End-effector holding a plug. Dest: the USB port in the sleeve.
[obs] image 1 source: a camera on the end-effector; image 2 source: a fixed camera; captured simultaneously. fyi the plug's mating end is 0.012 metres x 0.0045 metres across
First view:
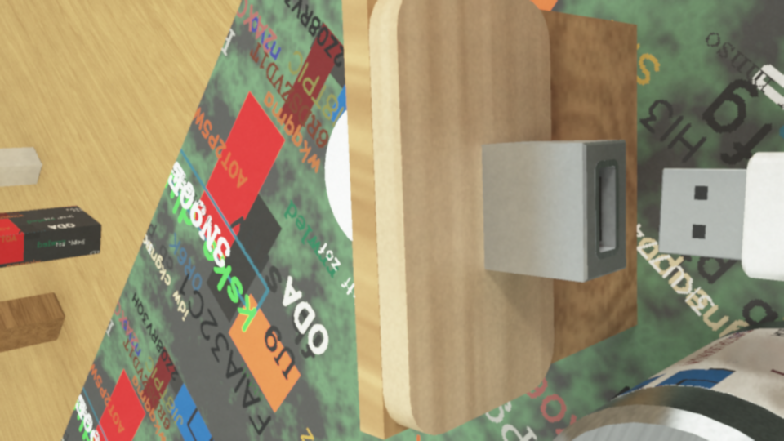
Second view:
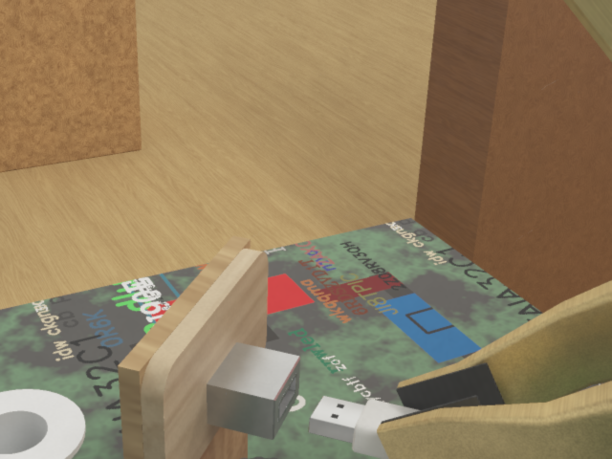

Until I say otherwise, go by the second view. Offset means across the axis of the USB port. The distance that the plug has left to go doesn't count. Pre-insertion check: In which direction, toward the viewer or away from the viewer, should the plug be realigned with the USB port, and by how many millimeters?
Toward the viewer, 1.7 mm
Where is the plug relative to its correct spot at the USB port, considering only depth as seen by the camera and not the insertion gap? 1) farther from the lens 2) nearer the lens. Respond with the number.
1
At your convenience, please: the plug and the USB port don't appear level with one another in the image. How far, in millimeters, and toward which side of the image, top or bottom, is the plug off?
Toward the bottom, 2.4 mm
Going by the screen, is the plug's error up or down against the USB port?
The error is down on the screen.
